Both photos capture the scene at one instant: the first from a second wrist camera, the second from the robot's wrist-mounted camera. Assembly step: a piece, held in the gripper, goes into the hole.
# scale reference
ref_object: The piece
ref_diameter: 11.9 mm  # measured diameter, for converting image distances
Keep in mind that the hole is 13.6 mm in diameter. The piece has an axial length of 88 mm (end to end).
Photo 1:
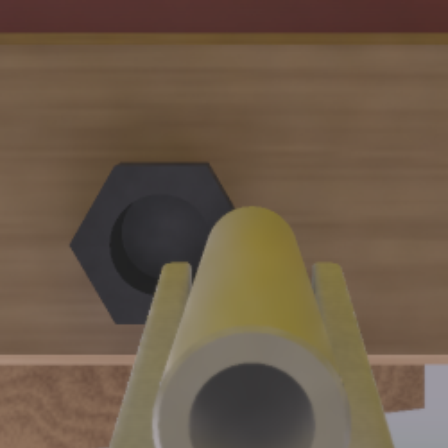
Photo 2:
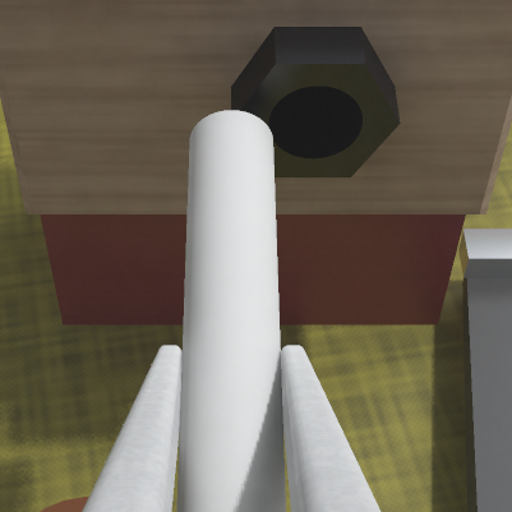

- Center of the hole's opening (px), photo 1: (160, 245)
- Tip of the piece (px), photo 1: (251, 251)
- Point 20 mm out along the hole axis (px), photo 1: (148, 264)
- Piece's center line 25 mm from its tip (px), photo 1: (251, 278)
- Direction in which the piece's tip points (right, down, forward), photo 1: [0.00, -0.05, 1.00]
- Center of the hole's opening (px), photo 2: (315, 123)
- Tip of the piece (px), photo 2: (231, 142)
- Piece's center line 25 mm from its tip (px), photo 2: (231, 277)
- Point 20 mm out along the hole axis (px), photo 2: (322, 224)
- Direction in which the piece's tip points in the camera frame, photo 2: [0.00, -0.80, 0.60]
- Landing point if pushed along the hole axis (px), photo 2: (231, 121)
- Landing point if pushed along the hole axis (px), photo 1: (251, 247)
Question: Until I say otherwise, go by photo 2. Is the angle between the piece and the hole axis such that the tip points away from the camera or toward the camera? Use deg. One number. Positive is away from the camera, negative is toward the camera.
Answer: 0
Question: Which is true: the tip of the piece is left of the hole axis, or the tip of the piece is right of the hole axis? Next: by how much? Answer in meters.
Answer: Left, 0.012 m
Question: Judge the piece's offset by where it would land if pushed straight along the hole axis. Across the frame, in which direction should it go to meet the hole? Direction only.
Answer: right
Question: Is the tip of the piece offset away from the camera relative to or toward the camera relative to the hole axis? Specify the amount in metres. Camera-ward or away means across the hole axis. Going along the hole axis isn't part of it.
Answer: Toward, 0.001 m
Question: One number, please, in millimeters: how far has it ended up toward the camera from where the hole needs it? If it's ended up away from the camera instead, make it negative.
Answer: +1 mm
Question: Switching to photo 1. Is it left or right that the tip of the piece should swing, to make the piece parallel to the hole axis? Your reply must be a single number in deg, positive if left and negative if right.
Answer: 0
